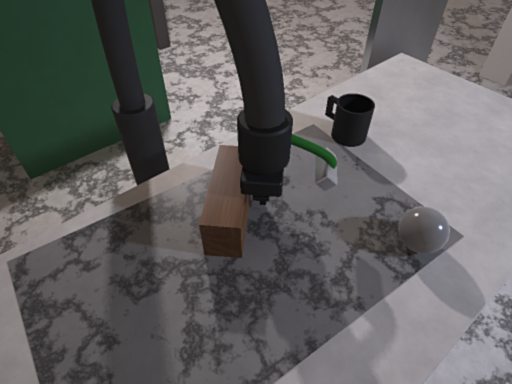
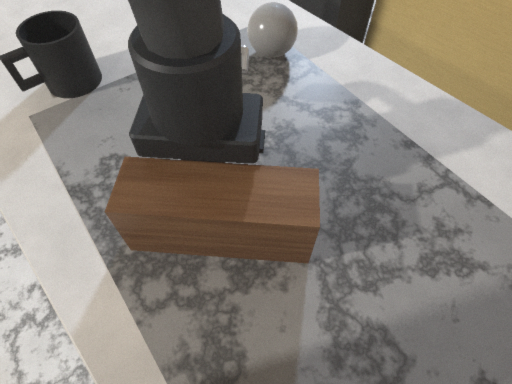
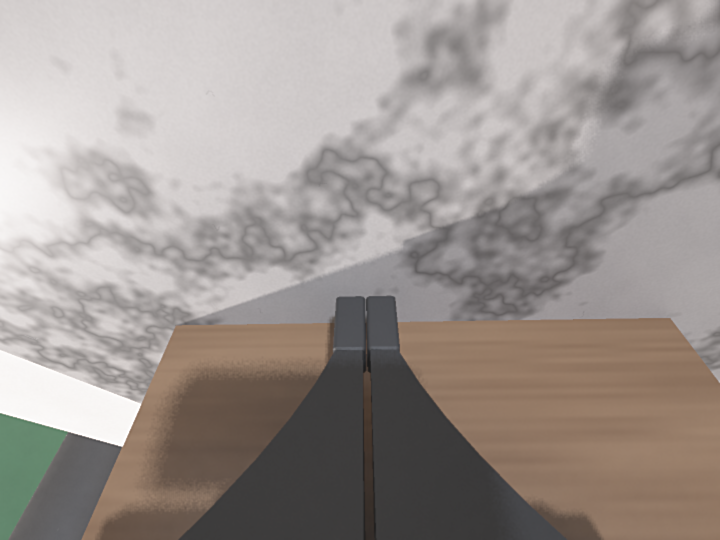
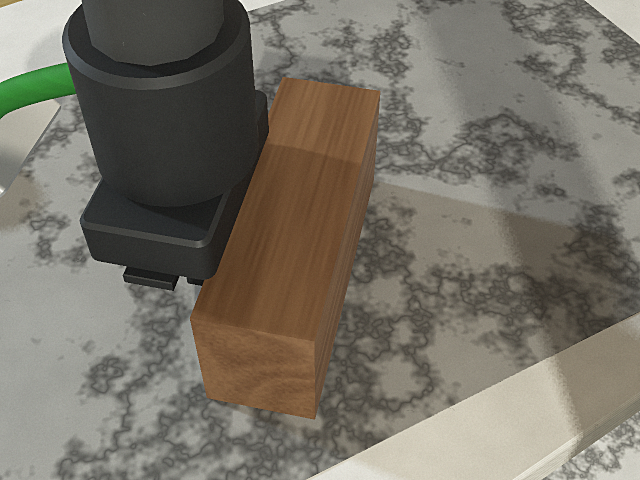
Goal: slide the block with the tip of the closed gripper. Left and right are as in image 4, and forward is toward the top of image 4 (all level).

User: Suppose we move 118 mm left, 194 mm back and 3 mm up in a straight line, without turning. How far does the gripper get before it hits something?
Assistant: All the way
